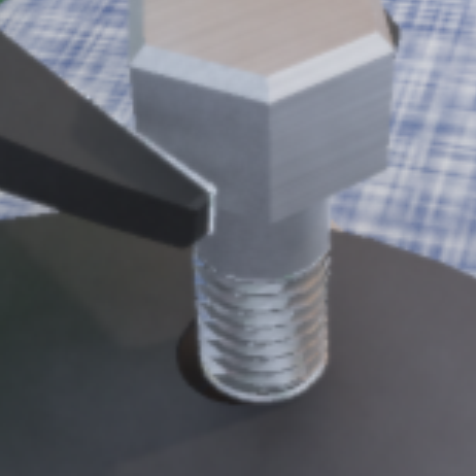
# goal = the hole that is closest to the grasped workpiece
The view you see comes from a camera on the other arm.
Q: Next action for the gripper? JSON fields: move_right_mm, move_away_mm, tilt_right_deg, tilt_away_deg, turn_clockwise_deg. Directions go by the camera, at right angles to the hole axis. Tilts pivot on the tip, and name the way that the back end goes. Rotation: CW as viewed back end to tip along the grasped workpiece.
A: {"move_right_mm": -2.7, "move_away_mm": 2.4, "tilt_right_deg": -3, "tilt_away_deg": -3, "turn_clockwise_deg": 0}
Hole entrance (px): (244, 350)
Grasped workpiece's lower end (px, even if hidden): (263, 357)
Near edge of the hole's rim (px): (249, 404)
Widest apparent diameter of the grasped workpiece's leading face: 117 px
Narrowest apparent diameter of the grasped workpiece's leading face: 86 px
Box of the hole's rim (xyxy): [176, 299, 313, 405]
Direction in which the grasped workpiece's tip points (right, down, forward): [0.01, 0.73, 0.68]
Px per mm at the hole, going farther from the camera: 4.9
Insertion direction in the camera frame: [0.05, 0.70, 0.72]
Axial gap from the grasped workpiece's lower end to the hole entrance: 0.7 mm
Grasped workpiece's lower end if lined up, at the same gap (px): (244, 347)
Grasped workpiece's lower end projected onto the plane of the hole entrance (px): (263, 360)
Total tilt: 4 degrees
